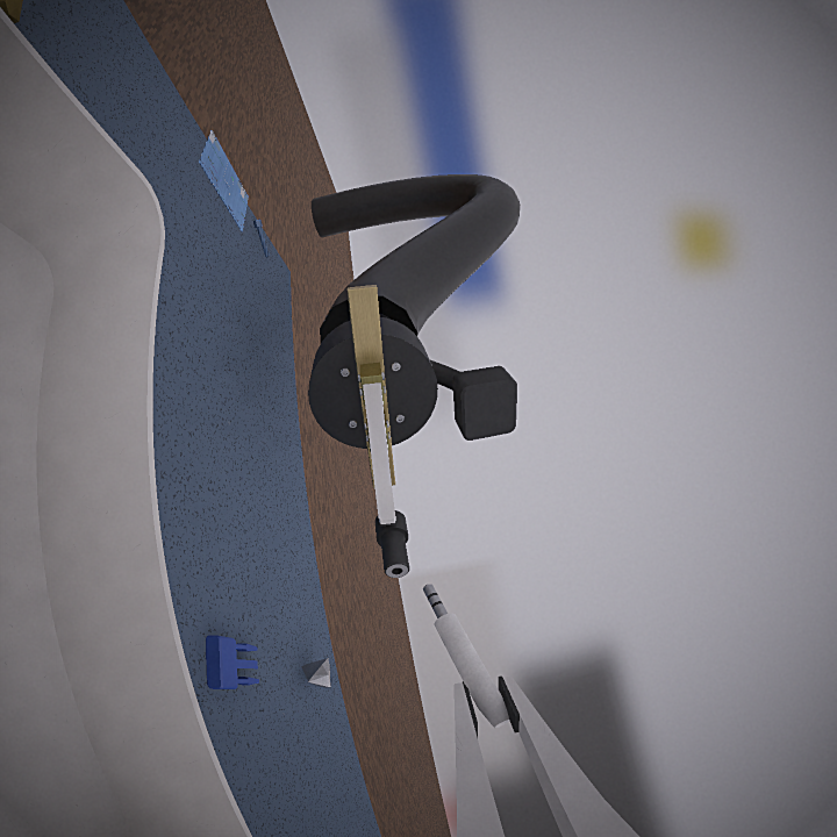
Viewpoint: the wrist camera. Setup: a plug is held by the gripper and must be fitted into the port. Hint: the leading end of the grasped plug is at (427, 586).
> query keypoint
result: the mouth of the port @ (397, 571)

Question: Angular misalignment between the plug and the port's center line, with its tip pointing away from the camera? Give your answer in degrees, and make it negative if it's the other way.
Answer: 0.1

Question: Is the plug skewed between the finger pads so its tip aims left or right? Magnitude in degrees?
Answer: Left, 17.1°

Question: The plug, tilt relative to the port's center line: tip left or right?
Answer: Left

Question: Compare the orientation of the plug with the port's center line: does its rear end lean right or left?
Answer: Right

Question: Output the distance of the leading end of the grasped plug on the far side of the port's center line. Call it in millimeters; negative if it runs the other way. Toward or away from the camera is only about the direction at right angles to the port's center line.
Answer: -2.2

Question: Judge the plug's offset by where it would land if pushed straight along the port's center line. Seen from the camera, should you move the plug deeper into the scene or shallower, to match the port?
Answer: Deeper
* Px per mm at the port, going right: 3.0
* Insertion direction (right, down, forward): [-0.14, -0.52, 0.84]
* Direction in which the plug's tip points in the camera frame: [-0.36, -0.47, 0.81]
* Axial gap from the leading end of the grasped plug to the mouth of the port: 9.7 mm
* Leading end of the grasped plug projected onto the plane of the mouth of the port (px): (422, 563)
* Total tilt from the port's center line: 13.0°
